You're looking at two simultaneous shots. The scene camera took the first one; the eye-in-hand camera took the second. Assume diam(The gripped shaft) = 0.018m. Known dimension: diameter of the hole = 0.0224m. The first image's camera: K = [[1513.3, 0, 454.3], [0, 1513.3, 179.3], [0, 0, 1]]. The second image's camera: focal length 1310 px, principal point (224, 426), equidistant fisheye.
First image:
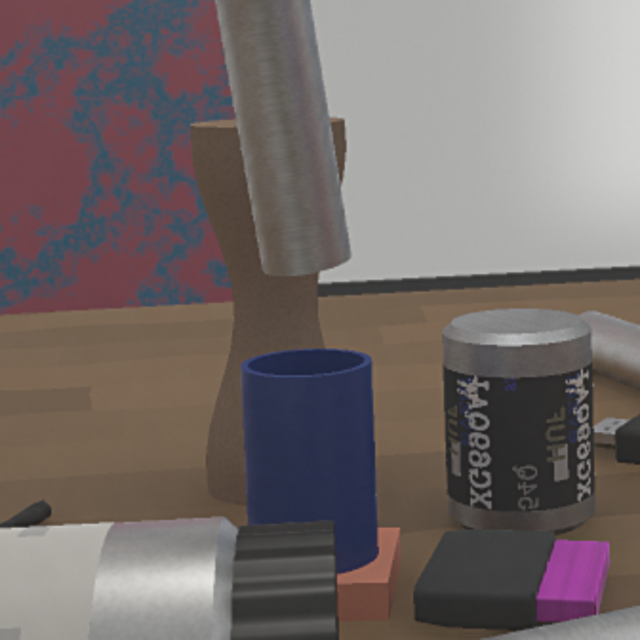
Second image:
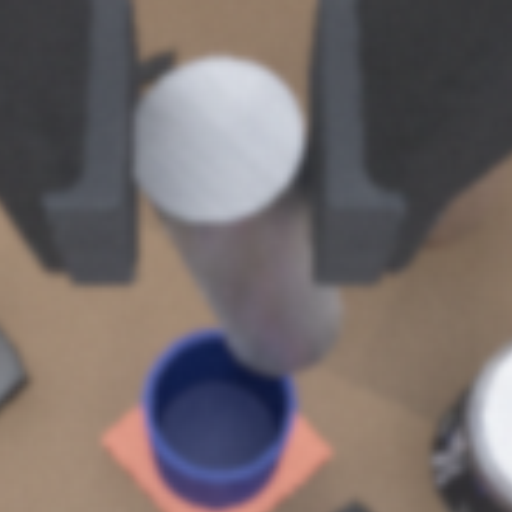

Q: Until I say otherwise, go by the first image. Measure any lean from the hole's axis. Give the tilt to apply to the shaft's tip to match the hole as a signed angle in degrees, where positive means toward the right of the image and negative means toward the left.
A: -7°
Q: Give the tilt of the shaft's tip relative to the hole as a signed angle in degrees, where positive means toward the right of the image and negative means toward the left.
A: +7°
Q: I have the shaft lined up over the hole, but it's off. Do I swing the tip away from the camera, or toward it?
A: Toward the camera.
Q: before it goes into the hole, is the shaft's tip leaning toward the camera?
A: no
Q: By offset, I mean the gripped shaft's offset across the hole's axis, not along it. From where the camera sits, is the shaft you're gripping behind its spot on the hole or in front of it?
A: Behind
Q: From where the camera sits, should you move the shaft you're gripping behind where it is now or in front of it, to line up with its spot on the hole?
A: In front
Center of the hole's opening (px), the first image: (306, 362)
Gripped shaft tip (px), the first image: (307, 262)
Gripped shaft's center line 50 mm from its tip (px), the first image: (265, 14)
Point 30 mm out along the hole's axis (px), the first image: (300, 207)
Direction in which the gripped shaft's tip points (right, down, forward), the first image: [0.14, 0.97, 0.22]
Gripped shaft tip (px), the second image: (283, 317)
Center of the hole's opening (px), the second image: (219, 403)
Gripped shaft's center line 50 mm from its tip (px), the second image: (238, 200)
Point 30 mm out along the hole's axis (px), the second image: (223, 358)
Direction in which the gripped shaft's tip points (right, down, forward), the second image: [0.14, 0.19, 0.97]
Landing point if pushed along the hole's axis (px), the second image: (276, 346)
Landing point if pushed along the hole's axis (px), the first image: (310, 347)
